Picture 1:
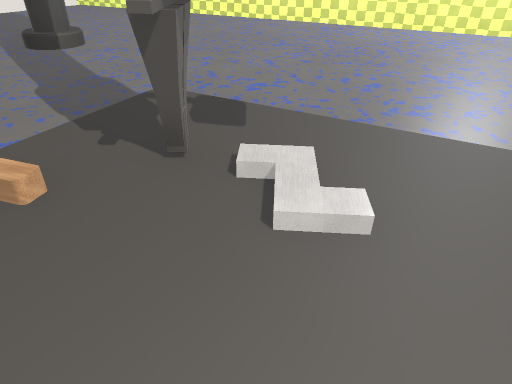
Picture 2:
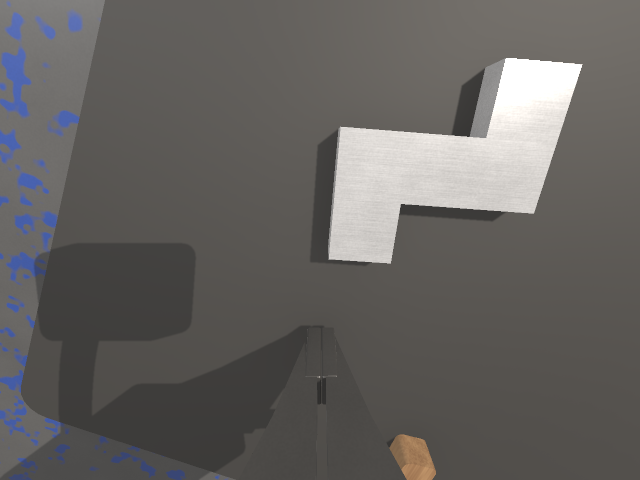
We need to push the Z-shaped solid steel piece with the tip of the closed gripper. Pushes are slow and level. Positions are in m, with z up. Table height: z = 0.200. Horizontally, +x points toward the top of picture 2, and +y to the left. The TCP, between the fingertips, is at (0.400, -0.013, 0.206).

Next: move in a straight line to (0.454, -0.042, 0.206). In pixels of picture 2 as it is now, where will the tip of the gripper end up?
(392, 232)

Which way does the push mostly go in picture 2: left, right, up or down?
up

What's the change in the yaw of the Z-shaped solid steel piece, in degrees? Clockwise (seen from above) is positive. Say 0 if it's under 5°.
0

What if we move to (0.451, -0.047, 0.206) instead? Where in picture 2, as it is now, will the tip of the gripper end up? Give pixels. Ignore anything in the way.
(403, 238)

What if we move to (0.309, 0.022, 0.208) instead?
(260, 473)
